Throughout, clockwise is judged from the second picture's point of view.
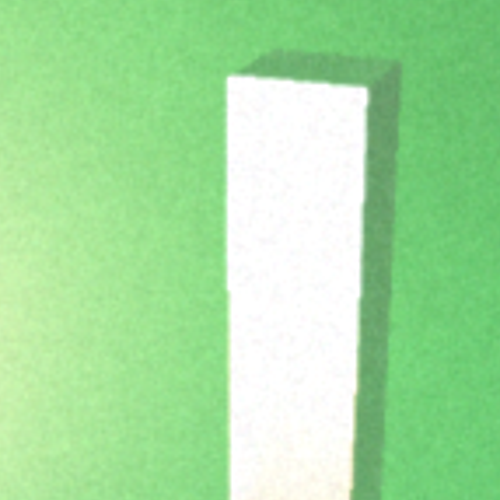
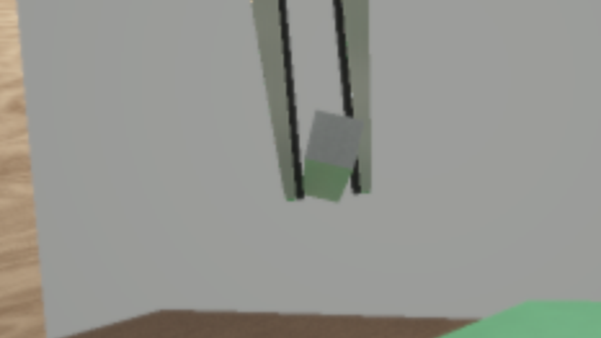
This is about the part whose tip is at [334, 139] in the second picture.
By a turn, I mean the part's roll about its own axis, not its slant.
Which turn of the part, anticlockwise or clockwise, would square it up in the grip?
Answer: Anticlockwise
